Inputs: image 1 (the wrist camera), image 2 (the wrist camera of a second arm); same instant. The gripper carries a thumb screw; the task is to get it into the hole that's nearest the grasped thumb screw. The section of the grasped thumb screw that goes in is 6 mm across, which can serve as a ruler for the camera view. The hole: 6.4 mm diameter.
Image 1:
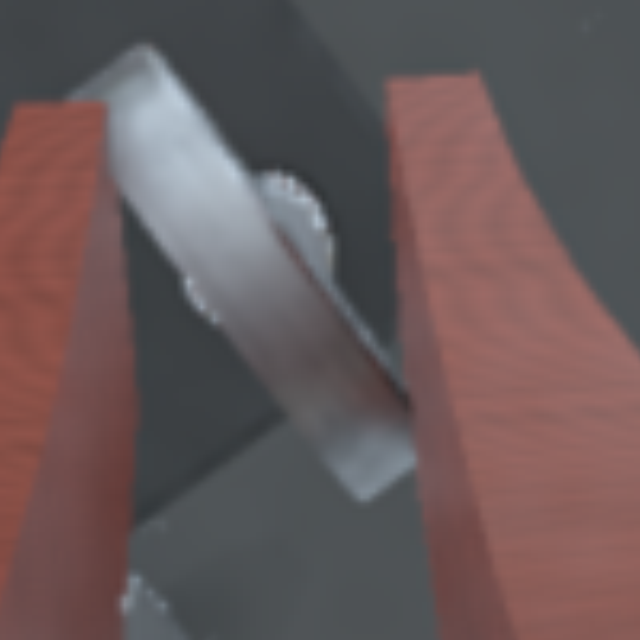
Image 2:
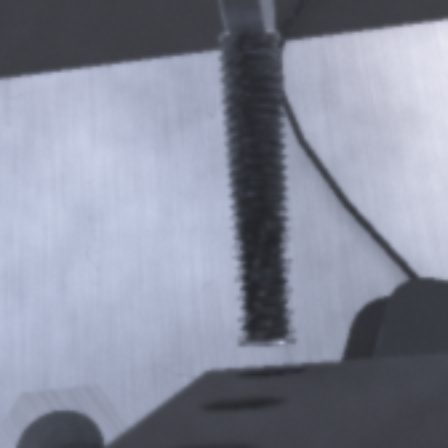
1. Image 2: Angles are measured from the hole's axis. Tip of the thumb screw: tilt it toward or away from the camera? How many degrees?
Away, 2°
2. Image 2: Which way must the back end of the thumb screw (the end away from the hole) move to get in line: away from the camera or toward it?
Toward it
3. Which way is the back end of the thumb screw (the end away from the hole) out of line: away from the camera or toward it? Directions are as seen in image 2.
Away from the camera
